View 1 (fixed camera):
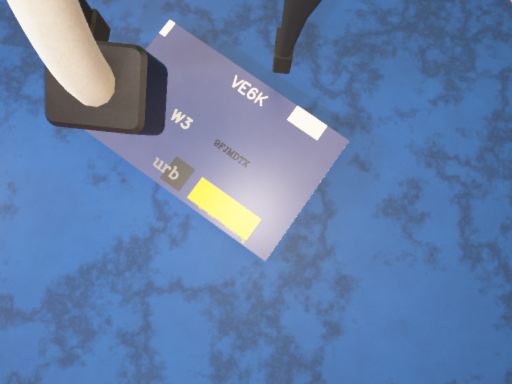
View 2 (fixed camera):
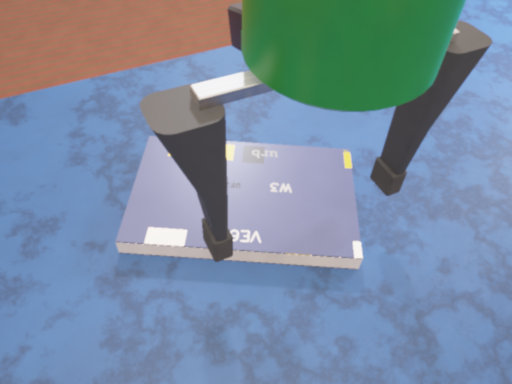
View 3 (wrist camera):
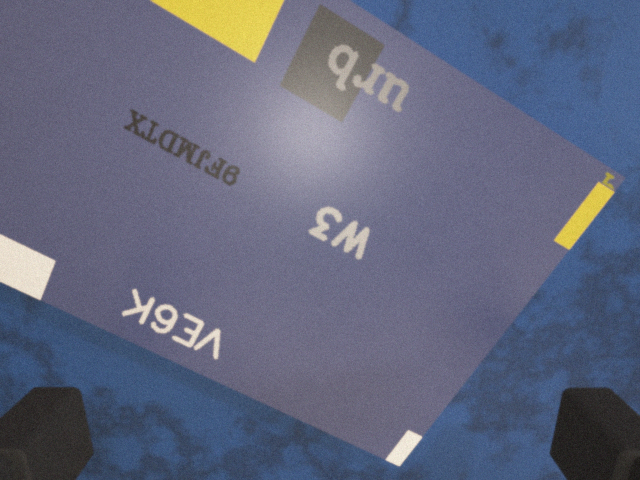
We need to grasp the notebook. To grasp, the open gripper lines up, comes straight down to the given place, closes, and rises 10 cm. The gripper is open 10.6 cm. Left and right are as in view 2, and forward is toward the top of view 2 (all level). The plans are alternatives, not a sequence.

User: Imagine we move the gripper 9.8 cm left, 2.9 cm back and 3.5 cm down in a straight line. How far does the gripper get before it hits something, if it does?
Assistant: About 5.9 cm

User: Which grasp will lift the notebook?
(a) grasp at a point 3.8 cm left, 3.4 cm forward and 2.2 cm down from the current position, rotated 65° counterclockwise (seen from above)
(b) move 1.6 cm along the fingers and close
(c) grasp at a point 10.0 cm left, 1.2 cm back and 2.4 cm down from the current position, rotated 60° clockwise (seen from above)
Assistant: (a)

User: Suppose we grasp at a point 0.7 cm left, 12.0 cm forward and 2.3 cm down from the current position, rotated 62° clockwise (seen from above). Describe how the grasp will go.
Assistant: A finger hits the notebook on the way in.
